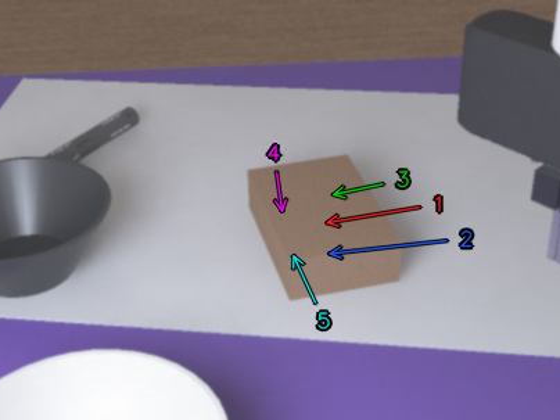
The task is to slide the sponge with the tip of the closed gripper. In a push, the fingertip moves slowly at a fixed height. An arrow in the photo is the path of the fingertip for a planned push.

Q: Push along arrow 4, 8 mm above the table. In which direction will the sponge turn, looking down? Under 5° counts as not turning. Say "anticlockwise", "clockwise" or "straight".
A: anticlockwise
